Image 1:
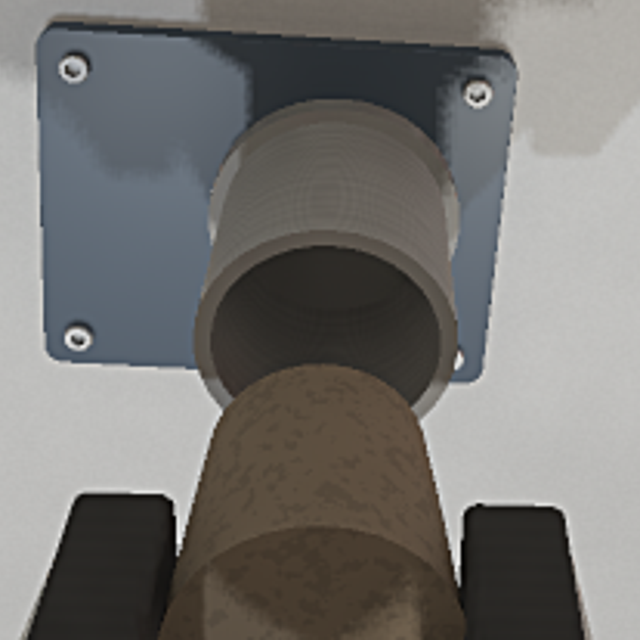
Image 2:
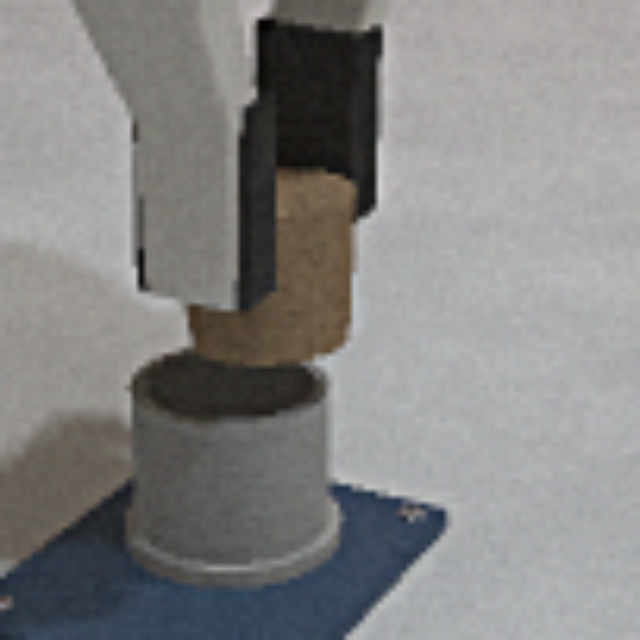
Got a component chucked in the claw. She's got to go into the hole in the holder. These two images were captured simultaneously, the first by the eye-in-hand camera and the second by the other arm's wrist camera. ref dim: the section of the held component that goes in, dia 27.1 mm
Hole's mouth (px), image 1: x=325, y=345
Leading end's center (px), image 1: x=317, y=459
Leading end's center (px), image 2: x=270, y=337
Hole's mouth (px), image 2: x=230, y=383
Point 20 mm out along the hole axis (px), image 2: x=227, y=268
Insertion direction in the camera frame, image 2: [-0.03, 0.90, 0.44]
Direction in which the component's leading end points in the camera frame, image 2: [0.02, 0.92, 0.39]
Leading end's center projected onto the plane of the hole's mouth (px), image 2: x=271, y=392
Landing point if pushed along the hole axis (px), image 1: x=322, y=396
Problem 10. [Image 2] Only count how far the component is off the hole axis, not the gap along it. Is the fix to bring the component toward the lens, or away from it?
Away from the lens, 3.7 mm.
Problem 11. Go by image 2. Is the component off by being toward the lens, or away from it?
Toward the lens, 3.7 mm.
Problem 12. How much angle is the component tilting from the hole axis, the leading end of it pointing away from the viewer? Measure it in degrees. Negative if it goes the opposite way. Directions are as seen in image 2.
-3.8
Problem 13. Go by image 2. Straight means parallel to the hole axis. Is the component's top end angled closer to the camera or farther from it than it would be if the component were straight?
It's angled farther from the camera.
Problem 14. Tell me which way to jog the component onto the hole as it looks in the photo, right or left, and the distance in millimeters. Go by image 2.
Left, 6.5 millimeters
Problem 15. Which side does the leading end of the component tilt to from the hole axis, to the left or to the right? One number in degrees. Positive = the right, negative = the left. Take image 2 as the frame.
2.3
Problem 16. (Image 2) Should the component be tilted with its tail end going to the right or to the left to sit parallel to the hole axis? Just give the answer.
Right
